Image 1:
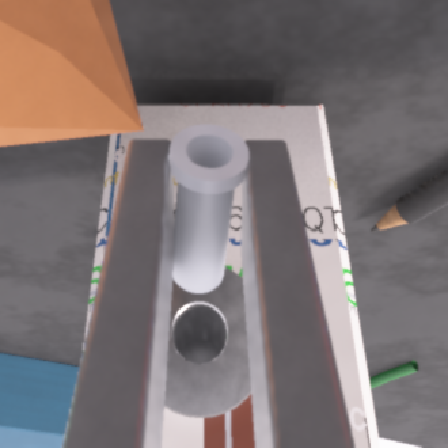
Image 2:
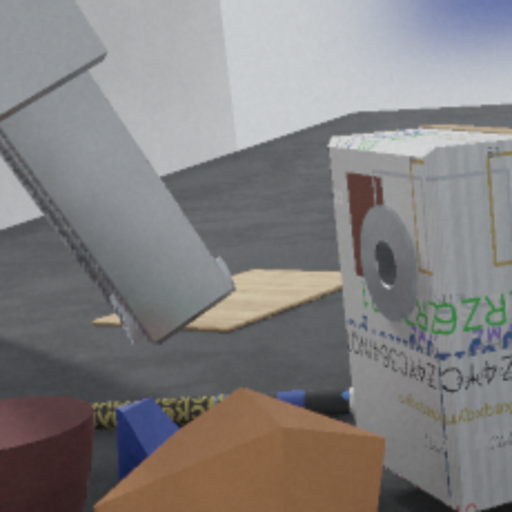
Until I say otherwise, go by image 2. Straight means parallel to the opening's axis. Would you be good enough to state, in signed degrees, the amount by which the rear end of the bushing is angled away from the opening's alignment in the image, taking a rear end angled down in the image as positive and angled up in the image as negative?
+14°
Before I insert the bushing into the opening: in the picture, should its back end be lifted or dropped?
Lifted
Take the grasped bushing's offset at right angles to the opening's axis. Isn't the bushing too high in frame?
Yes
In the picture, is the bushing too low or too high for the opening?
It's too high in the picture.
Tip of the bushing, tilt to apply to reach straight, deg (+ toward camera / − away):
-8°
